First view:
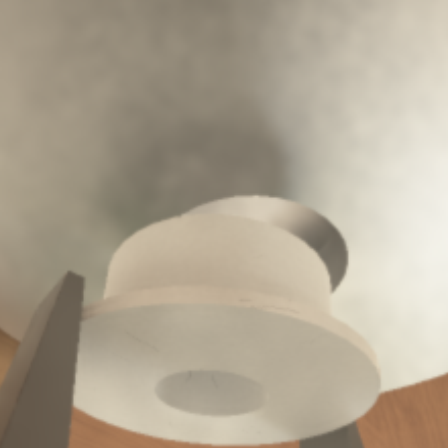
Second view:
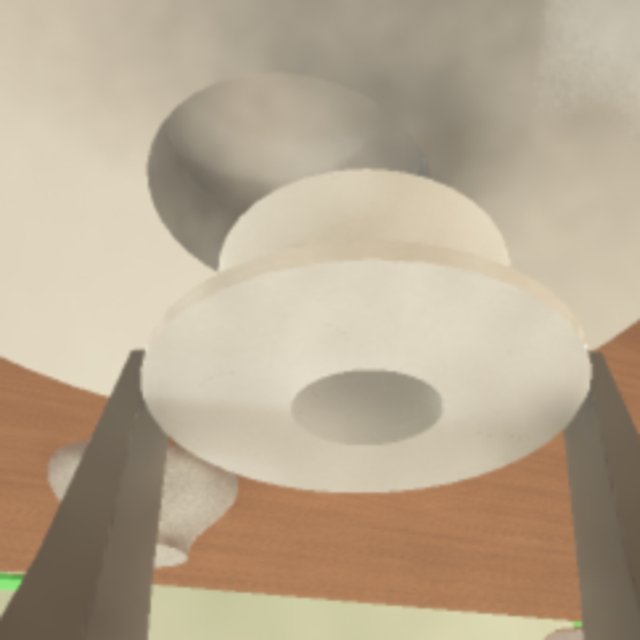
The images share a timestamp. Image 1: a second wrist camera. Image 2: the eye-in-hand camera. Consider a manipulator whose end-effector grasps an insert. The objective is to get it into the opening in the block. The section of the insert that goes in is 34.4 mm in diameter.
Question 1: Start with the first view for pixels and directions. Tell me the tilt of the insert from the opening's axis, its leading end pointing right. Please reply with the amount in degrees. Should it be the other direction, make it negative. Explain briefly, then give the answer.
Leading end at (219, 295)
10 mm back along its center line: (215, 351)
If it were straight, that would be at (217, 350)
The difference has a component of 2.4 px left
At about 6.66 px/mm, that's 2.4 / 6.66 = 0.4 mm
Its back end leans asin(0.4 / 10) = 2° that way, so its leading end points right
Answer: 2

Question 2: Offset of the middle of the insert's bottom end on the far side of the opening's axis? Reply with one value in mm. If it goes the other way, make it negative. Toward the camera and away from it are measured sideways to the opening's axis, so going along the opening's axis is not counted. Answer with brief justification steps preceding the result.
The first view: leading end at (219, 295), opening at (249, 271)
The second view: leading end at (364, 287), opening at (293, 206)
Let g be the gap along the axis, d the offset away from the first view's camera, and s the offset to the right in the first view
s ≈ -5.0 mm
In the first view it looks 3.5 mm out along the axis: 0.79 g + 0.62 d + 0.02 s = 3.5
In the second view it looks 8.3 mm out along the axis: 0.7 g - 0.46 d + 0.55 s = 8.3
Solving: g = 10.7 mm, d = -7.8 mm
Answer: -7.8

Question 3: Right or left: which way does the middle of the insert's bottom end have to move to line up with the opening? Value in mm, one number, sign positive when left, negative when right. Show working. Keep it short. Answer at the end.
Leading end at (219, 295), opening at (249, 271)
Gap along the axis ≈ 10.7 mm
Pushed straight in, it lands at (220, 241)
Its miss has a component of 28.8 px left
Scale that way ≈ 5.76 px/mm
Offset = 28.8 / 5.76 = 5.0 mm
Answer: -5.0

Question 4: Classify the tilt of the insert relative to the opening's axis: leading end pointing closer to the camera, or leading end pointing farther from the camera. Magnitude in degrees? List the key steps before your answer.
If it were straight, the insert would be seen about 55° from end-on
It's seen about 55° from end-on
Its back end leans 55 - 55 = 0°
Answer: 0°
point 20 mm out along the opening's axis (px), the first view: (249, 370)
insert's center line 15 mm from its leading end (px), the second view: (367, 393)
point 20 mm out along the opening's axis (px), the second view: (283, 338)
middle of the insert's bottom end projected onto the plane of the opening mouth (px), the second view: (364, 221)
